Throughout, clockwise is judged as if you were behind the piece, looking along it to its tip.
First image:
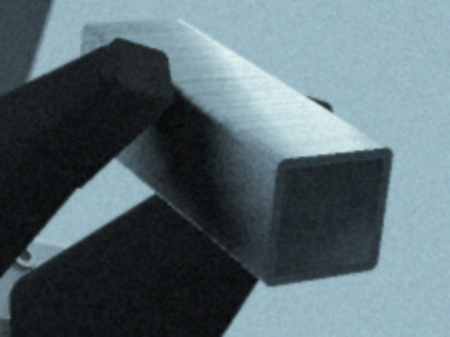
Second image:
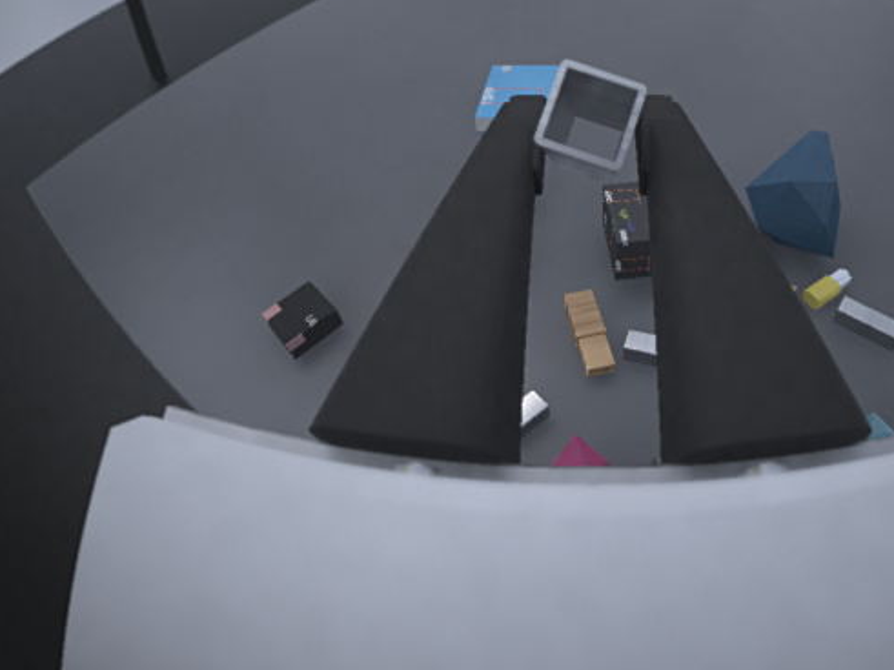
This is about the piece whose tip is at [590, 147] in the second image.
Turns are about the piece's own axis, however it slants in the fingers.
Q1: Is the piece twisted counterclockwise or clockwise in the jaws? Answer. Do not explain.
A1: clockwise
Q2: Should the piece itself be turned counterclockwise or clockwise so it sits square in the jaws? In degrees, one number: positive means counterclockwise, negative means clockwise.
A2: 19
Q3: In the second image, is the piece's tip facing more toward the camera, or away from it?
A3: away
